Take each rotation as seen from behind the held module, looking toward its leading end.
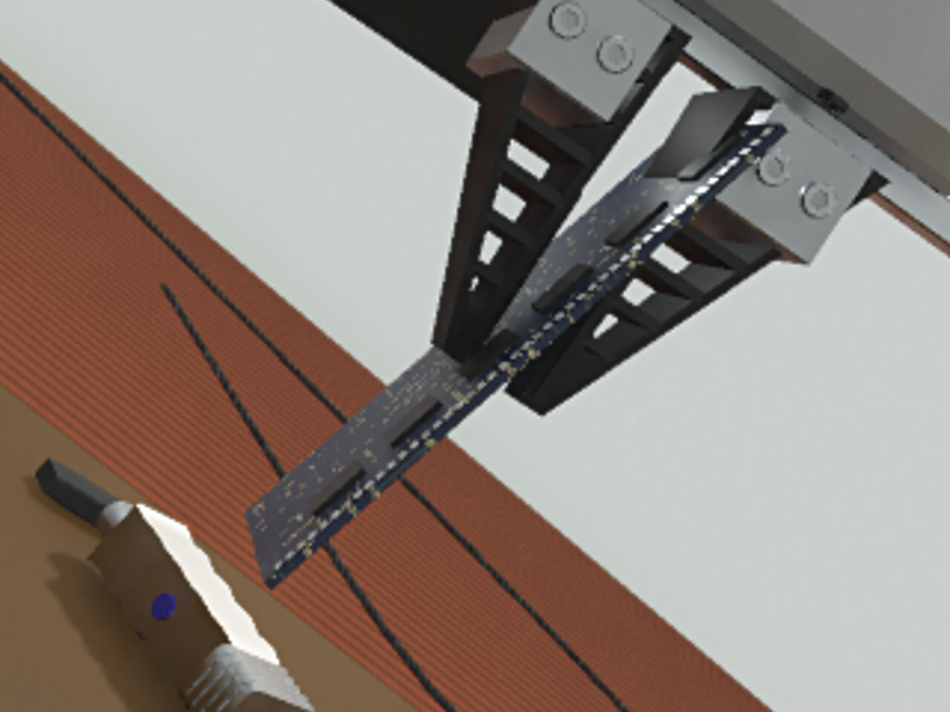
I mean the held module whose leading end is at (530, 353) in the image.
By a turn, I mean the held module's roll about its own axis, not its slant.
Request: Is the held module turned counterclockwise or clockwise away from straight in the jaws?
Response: counterclockwise
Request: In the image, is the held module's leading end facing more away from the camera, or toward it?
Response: toward
